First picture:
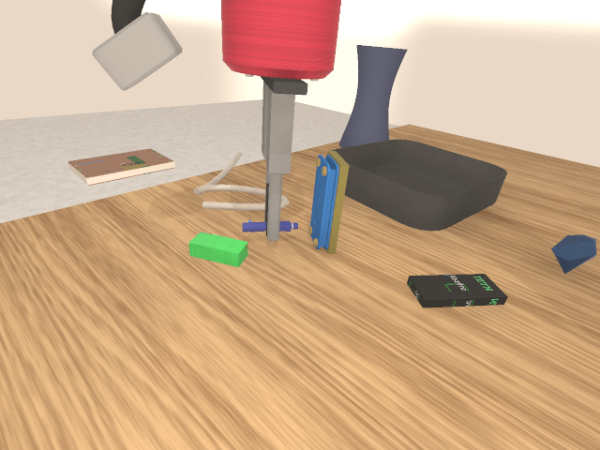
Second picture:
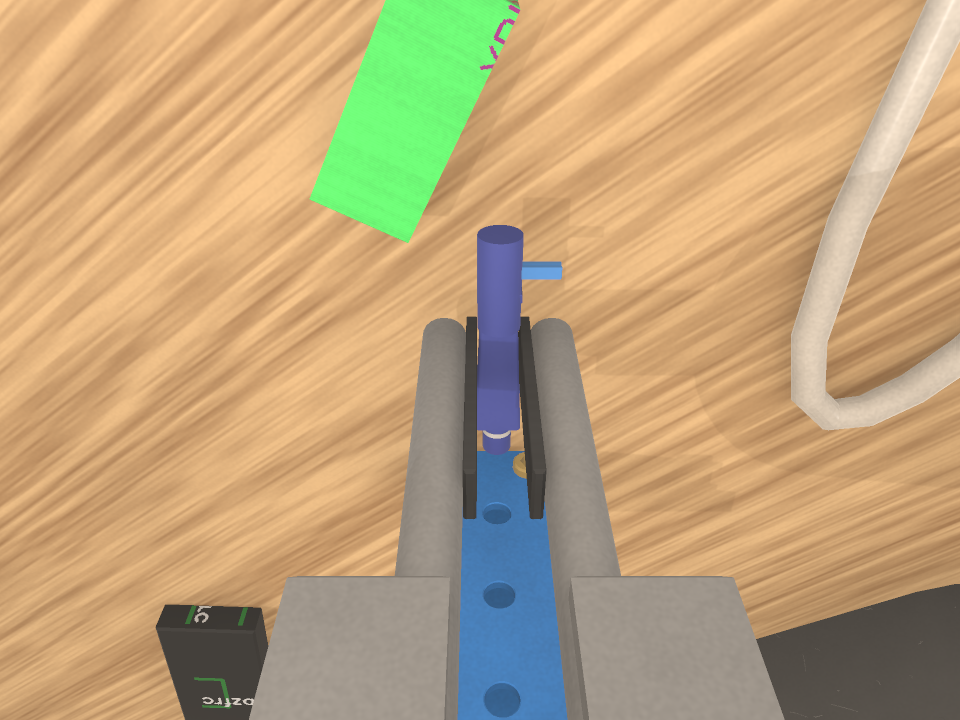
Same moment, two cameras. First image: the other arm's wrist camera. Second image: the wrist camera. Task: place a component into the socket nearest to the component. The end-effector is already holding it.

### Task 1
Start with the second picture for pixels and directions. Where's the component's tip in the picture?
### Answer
[496, 446]

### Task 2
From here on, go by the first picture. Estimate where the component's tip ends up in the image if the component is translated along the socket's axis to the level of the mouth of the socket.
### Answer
[314, 225]

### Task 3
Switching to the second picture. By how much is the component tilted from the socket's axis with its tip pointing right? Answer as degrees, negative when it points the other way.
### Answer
0

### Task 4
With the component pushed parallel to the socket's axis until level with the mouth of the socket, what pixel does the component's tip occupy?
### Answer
[495, 498]

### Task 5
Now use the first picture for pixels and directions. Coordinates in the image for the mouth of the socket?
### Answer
[314, 220]

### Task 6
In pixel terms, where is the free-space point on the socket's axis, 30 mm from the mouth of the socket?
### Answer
[278, 221]

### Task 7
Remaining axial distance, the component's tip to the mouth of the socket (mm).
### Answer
14 mm

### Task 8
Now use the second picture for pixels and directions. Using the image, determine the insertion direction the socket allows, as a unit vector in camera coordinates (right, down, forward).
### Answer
[0.00, 0.82, 0.57]

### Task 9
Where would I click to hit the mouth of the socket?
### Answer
[496, 513]

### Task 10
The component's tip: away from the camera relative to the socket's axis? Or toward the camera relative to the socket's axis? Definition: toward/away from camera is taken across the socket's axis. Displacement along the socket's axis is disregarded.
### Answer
away

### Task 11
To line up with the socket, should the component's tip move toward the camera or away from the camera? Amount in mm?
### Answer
toward, 4 mm

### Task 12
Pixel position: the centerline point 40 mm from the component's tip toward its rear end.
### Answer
[499, 260]

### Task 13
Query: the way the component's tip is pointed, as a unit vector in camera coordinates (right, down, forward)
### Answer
[0.00, 0.82, 0.57]

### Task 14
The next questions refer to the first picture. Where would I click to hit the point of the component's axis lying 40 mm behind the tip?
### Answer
[248, 227]

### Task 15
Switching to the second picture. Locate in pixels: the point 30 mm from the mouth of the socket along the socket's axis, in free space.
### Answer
[499, 393]

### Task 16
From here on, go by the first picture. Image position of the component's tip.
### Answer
[297, 225]

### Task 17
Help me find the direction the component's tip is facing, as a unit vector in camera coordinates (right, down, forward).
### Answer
[0.98, -0.03, 0.21]
